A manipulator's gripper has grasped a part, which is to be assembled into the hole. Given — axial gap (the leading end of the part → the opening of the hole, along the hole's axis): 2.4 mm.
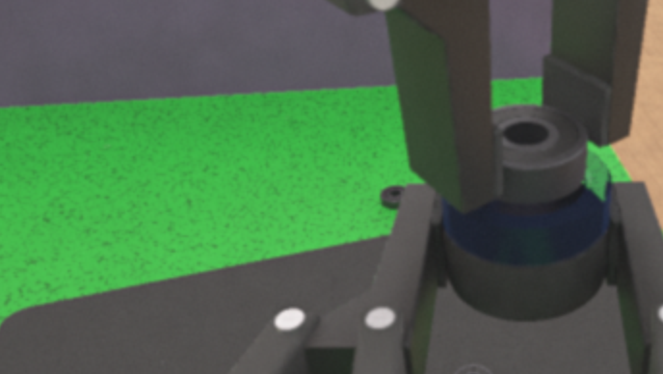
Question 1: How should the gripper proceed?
It's lined up and straight, so slide it straight in.
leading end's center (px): (525, 167)
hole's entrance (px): (526, 176)
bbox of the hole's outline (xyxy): [465, 145, 586, 212]
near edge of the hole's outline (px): (526, 212)
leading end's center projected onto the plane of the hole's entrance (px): (525, 177)
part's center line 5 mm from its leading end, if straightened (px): (525, 146)
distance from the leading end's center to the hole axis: 0 mm
